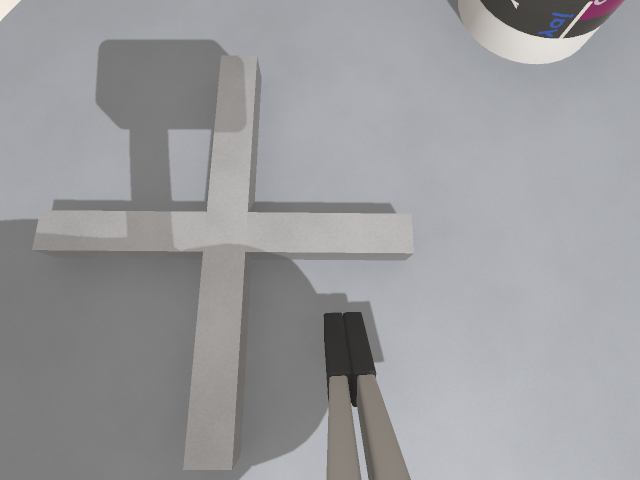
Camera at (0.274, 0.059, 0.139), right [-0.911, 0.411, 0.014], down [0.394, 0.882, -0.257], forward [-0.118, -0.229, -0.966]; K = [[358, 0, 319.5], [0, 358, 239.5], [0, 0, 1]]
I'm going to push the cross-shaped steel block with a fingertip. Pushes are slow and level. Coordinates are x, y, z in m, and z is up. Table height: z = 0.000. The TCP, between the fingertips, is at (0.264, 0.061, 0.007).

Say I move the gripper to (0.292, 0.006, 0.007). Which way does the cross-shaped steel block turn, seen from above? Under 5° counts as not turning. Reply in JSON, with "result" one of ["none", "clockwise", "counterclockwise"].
{"result": "none"}

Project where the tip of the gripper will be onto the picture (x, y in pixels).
(215, 223)

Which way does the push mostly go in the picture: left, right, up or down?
left

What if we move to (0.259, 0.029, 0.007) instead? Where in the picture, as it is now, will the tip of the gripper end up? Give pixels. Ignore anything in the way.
(318, 243)

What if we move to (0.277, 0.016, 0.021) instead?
(257, 219)
